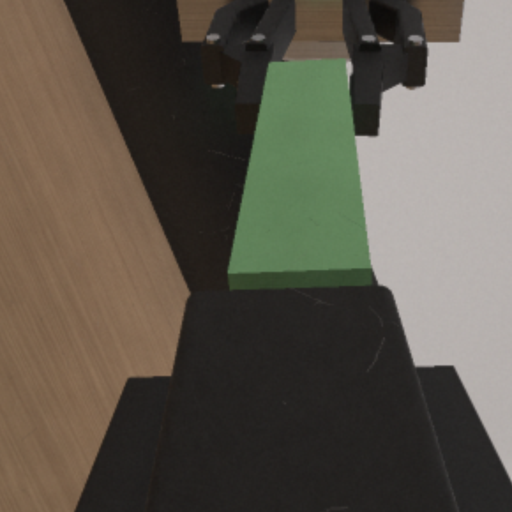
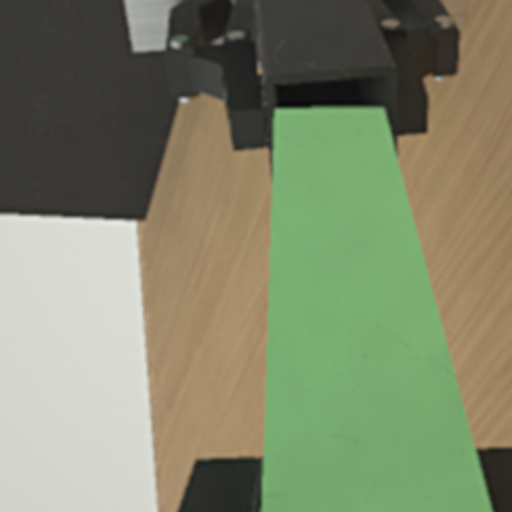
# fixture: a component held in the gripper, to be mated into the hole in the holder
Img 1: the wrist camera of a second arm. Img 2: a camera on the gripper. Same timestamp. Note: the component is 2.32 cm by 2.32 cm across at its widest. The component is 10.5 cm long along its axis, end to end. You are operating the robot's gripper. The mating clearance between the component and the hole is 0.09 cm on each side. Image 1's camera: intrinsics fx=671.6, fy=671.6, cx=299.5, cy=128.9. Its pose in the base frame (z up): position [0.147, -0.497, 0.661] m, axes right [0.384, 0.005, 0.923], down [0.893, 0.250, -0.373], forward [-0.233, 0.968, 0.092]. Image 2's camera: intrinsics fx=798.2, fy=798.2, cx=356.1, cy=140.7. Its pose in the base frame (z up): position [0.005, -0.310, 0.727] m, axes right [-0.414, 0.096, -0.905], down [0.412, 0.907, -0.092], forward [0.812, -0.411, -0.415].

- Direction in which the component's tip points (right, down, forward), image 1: [-0.02, 0.42, -0.91]
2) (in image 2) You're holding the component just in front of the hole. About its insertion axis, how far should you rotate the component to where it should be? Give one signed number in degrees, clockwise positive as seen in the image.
-3°
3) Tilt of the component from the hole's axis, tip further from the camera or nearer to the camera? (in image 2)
Further
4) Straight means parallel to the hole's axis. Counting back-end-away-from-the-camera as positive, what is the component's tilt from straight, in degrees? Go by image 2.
-5 degrees
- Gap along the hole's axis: 11 mm
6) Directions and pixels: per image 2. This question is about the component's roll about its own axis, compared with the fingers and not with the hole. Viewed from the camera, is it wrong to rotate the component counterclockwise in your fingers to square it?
No
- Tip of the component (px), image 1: (303, 327)
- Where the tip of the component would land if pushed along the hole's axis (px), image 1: (307, 373)
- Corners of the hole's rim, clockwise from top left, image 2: (275, 85), (386, 76), (386, 169), (282, 179)
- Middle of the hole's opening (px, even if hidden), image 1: (291, 373)
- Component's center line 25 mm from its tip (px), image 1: (305, 242)
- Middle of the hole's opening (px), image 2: (333, 129)
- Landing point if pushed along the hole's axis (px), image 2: (323, 130)
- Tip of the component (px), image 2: (328, 156)
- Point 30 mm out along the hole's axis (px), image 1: (286, 268)
